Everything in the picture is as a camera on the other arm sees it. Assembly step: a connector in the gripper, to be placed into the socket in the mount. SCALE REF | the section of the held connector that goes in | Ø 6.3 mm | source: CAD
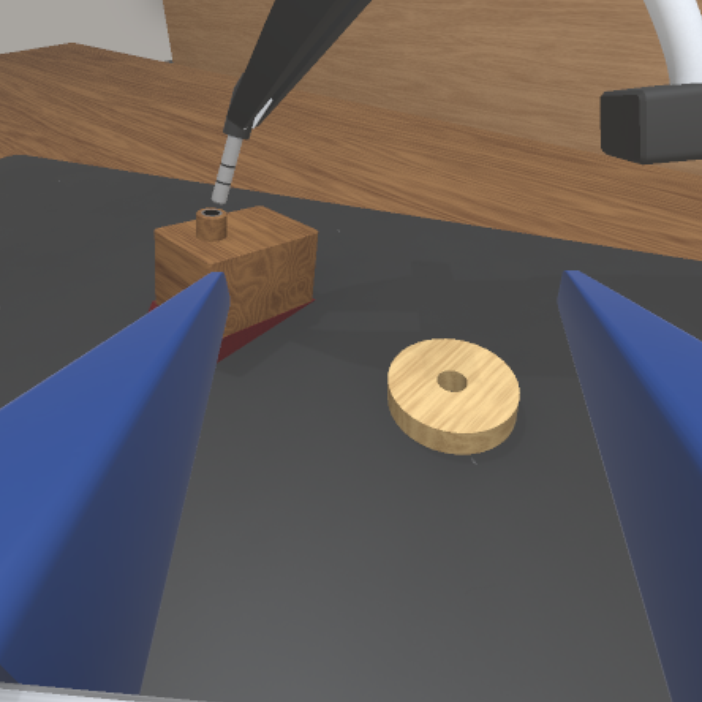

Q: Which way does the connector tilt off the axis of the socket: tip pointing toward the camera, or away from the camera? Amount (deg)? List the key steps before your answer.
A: If it were straight, the connector would be seen about 71° from end-on
It's seen about 75° from end-on
Its tail end leans 75 - 71 = 4° away from the camera, so its tip points toward the camera
So: Toward, 4°

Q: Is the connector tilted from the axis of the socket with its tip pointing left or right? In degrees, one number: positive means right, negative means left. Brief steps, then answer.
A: Tip at (218, 202)
30 mm back along its center line: (235, 135)
If it were straight, that would be at (219, 133)
The difference has a component of 16.1 px right
At about 2.45 px/mm, that's 16.1 / 2.45 = 6.6 mm
Its tail end leans asin(6.6 / 30) = 13° that way, so its tip points left
So: -13

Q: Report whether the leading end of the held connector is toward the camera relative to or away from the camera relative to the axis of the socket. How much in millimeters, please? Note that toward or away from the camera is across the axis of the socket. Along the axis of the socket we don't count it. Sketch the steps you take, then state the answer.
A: Tip at (218, 202), socket at (211, 212)
Gap along the axis ≈ 1.9 mm
Pushed straight in, it lands at (218, 206)
Its miss has a component of 6.0 px away from the camera
Scale that way ≈ 0.79 px/mm
Offset = 6.0 / 0.79 = 7.6 mm
So: Away, 7.6 mm

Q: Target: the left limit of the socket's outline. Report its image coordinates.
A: (203, 212)

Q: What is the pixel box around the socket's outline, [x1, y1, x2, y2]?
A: [203, 209, 220, 215]

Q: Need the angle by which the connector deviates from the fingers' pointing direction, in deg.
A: 19°

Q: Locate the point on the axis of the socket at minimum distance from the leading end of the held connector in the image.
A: (211, 208)

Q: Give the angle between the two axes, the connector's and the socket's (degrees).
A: 13°
